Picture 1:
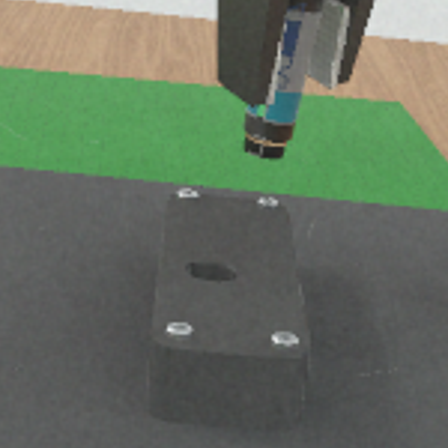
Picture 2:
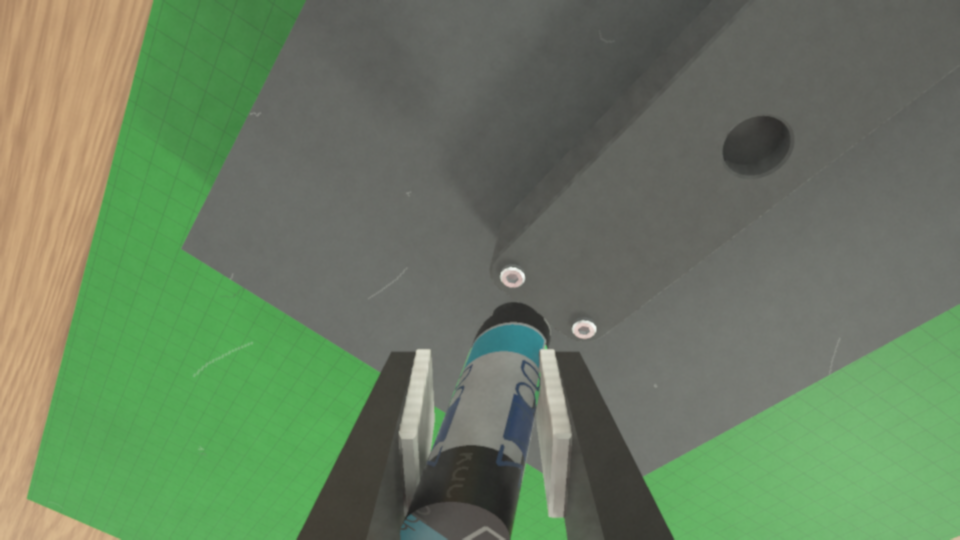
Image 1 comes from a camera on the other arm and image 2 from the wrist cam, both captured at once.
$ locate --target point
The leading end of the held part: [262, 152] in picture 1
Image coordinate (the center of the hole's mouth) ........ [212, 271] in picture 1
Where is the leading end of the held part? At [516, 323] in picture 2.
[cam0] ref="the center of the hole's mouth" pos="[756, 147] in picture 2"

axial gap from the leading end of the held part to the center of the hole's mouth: 14.0 mm
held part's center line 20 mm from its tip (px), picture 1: [280, 75]
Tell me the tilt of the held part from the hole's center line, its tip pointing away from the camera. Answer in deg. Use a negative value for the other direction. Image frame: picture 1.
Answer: -1
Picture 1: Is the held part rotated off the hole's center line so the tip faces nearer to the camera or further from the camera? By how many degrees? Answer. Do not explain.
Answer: 1 degree nearer
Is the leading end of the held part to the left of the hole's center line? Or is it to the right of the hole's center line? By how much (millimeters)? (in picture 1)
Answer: 8.6 mm right
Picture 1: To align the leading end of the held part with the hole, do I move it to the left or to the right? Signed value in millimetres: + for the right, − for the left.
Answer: -8.6
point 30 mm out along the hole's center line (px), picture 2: [816, 235]
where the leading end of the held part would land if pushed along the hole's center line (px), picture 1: [256, 205]
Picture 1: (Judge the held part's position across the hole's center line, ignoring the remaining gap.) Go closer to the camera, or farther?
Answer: Closer.
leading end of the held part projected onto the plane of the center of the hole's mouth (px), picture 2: [523, 281]
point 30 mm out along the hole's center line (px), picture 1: [226, 139]
